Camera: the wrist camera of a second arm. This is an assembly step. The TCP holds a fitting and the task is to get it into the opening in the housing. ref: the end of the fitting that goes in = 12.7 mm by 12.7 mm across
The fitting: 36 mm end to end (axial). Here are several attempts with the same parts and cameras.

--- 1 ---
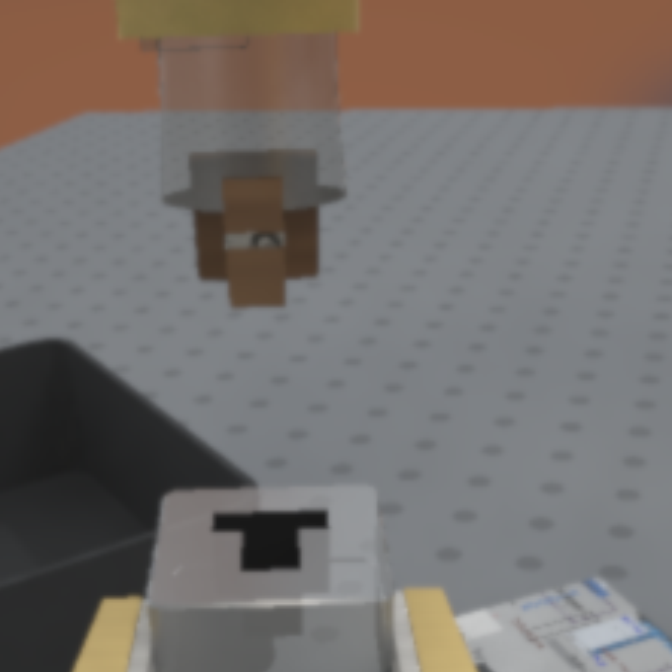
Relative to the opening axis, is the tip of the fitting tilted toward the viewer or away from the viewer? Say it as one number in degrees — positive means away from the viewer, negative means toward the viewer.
0
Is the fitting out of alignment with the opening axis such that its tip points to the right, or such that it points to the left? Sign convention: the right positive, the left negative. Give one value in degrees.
0
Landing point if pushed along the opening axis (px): [270, 539]

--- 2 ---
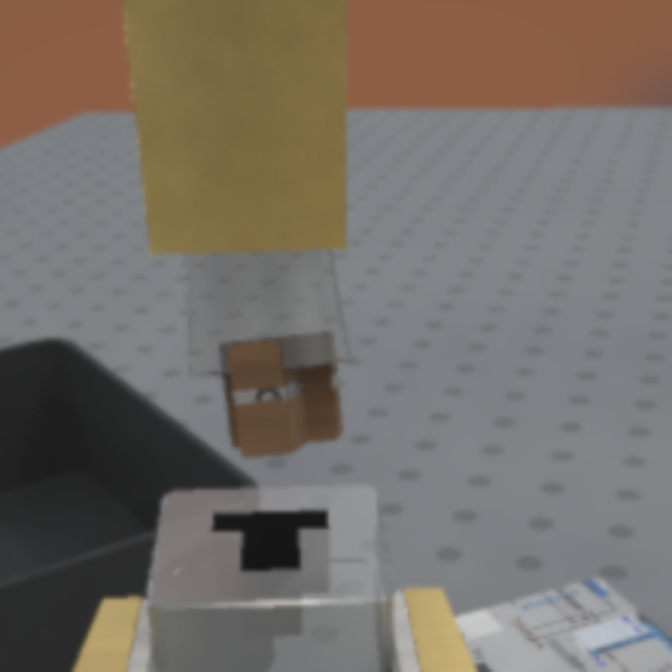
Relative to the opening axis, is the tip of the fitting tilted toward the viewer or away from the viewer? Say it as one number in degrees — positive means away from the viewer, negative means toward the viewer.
-18
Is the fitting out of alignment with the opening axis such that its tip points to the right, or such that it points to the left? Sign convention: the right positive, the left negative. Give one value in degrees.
4
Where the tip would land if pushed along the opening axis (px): [282, 532]

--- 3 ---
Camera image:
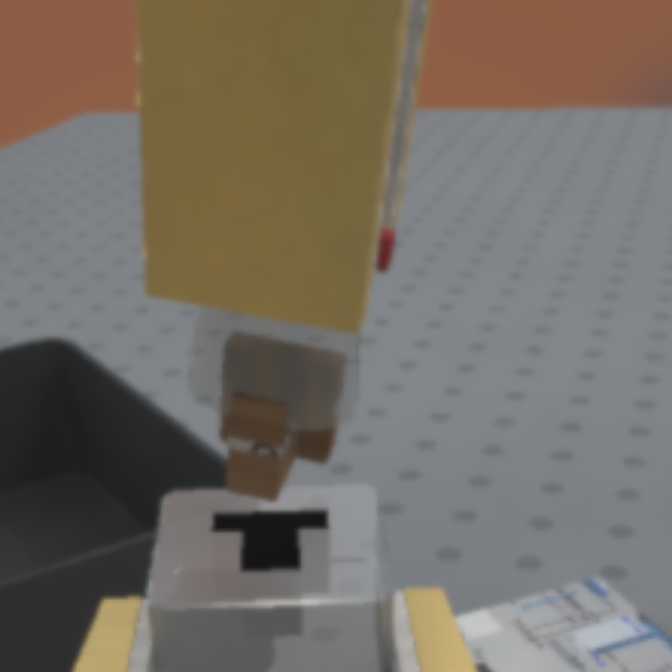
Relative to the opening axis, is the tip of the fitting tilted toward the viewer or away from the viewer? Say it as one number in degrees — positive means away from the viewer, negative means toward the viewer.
9
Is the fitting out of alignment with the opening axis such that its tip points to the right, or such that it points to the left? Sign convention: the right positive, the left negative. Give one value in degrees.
-6
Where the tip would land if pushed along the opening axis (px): [270, 548]

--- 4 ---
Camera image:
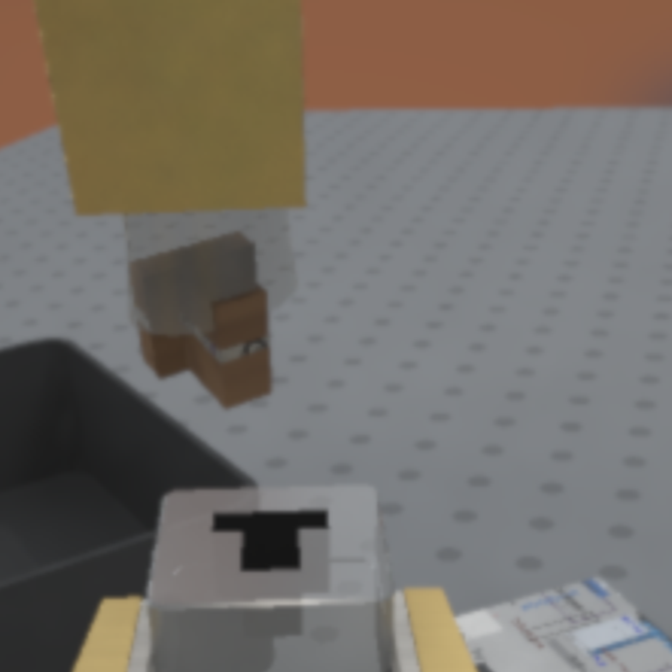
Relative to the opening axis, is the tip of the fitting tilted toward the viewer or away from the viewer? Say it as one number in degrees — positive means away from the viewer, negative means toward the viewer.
11
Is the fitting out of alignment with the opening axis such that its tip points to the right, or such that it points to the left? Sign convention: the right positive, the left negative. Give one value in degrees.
1
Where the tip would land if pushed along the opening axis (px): [233, 538]

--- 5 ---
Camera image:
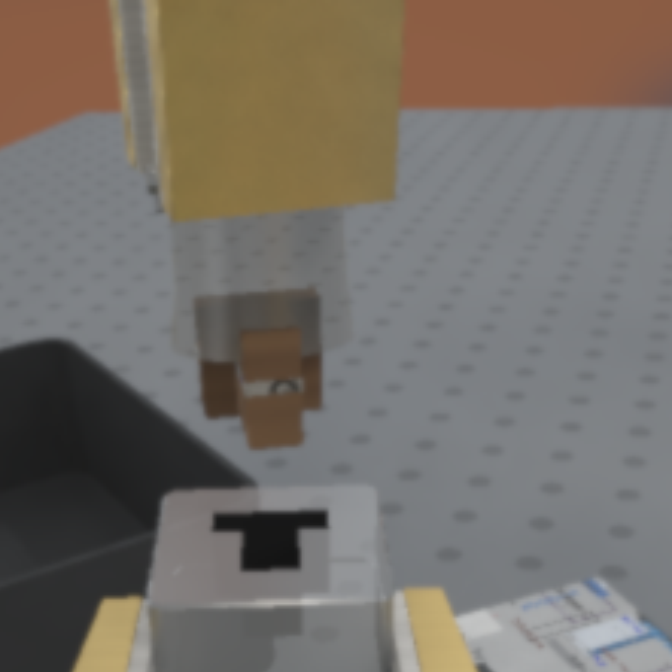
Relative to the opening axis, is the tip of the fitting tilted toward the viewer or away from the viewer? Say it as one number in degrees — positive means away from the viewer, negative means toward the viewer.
-1
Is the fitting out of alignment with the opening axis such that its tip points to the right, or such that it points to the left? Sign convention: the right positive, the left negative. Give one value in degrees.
0
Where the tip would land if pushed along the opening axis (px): [274, 564]

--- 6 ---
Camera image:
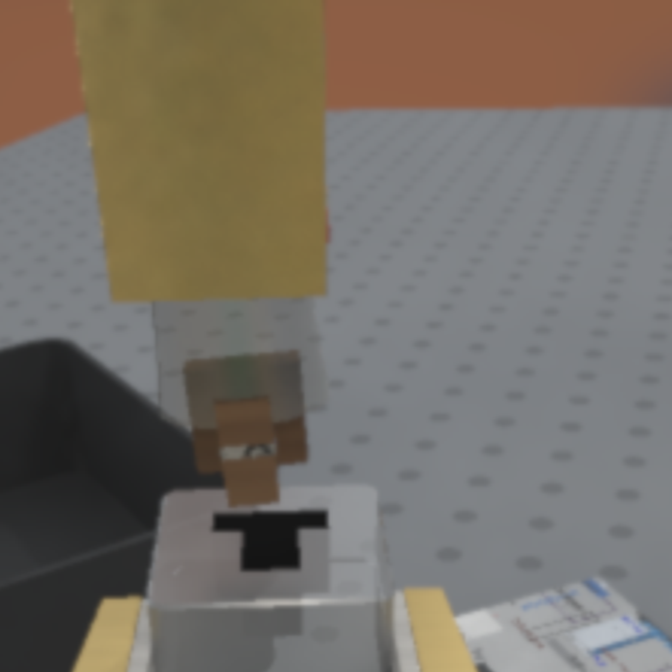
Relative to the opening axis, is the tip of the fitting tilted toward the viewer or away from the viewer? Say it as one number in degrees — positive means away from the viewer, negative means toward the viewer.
1
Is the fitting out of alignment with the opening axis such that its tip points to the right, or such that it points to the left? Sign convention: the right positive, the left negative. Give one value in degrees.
3
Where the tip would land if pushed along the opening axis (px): [257, 548]

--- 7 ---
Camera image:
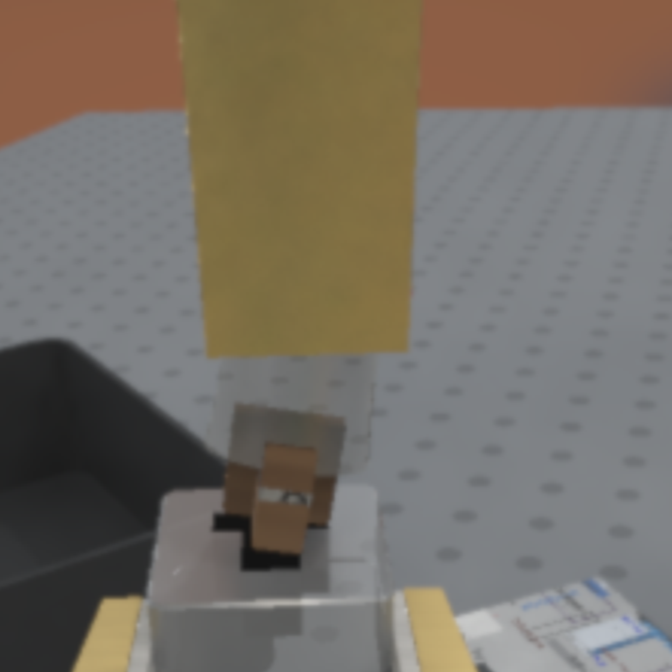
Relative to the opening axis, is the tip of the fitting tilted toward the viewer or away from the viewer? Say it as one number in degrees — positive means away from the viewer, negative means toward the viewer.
-5
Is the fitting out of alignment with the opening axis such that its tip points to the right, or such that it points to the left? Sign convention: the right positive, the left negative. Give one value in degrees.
-10
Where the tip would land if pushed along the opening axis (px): [277, 548]
